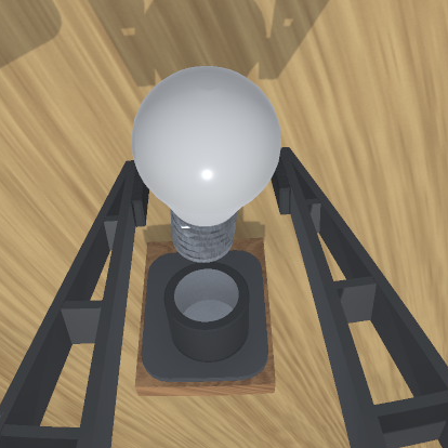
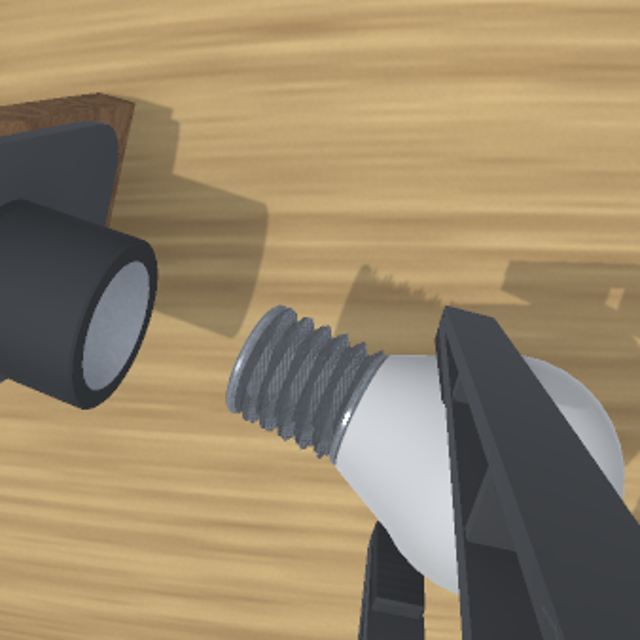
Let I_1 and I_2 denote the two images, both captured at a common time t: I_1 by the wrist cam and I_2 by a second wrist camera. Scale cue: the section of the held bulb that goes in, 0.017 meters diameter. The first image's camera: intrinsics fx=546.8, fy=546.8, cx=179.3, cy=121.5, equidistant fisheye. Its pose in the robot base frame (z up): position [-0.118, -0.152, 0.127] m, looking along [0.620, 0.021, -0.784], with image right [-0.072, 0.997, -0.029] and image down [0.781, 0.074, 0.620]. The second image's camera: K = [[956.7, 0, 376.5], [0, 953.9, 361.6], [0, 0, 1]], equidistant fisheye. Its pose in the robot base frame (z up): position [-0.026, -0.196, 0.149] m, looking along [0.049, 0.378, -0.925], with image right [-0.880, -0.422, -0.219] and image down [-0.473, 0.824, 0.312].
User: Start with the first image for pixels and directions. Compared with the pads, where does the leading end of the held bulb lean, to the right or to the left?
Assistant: Left
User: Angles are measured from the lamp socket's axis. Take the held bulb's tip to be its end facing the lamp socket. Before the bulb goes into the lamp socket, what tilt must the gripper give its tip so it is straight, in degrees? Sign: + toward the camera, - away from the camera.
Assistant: +5°
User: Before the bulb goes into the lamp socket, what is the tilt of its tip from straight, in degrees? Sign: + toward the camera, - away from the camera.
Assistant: -5°
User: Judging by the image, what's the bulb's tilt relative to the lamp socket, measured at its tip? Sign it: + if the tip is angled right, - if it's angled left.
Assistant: -4°
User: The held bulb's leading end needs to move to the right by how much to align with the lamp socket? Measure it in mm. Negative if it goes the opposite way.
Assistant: -0.5
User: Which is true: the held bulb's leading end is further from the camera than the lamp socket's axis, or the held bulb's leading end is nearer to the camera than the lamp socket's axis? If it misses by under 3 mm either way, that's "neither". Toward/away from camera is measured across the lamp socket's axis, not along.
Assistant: Further
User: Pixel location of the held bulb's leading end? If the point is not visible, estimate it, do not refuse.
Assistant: (202, 238)
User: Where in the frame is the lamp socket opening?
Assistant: (206, 294)
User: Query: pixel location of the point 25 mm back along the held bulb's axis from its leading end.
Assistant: (205, 176)
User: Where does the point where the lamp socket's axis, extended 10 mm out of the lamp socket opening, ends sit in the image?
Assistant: (204, 274)
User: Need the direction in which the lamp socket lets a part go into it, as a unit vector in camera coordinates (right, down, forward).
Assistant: [0.09, 0.78, 0.62]
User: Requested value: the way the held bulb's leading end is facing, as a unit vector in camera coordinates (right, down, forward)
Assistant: [0.01, 0.73, 0.68]
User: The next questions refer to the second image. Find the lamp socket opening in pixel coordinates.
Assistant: (117, 326)
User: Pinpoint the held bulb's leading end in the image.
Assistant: (254, 357)
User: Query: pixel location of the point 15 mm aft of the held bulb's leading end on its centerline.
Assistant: (352, 405)
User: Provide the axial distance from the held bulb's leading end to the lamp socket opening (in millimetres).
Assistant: 18.3
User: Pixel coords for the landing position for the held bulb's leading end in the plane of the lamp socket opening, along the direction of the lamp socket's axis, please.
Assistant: (137, 314)
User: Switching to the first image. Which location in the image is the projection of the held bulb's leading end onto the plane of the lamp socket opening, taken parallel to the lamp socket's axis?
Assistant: (206, 277)
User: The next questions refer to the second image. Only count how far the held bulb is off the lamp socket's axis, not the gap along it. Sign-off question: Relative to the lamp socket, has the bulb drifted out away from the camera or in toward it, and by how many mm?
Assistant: Out away from the camera, 5.6 mm
